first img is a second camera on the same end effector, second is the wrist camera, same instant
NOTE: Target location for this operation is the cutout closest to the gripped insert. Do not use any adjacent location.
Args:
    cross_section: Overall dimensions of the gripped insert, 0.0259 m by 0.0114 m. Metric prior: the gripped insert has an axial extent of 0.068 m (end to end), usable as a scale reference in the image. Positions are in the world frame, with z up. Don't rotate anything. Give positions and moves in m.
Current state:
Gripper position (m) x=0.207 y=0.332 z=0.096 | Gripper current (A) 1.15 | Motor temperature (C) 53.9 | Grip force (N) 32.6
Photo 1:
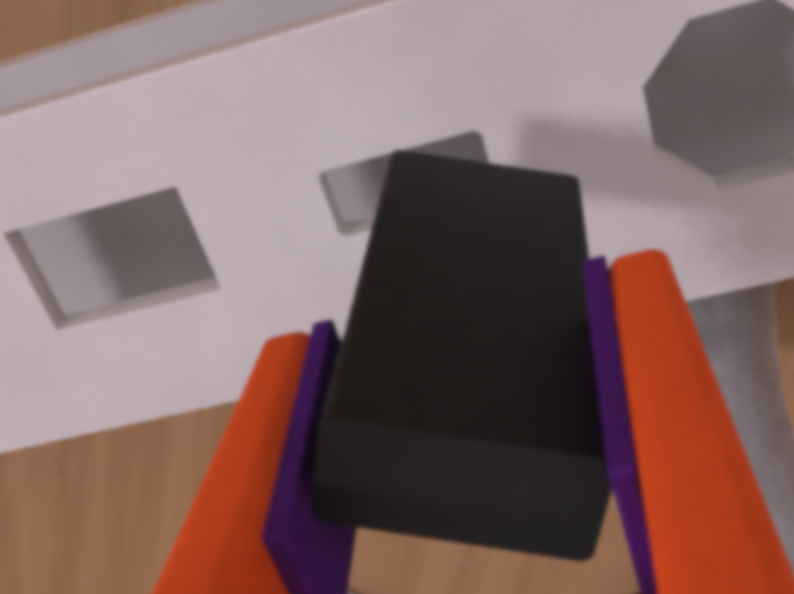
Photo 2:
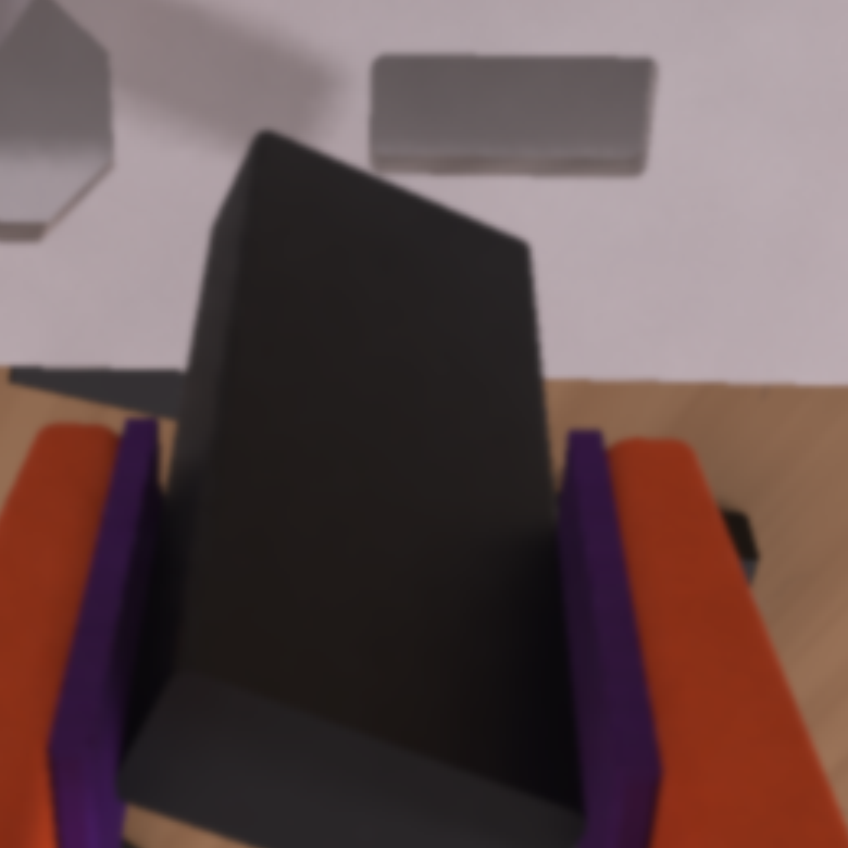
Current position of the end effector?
x=0.207 y=0.332 z=0.096
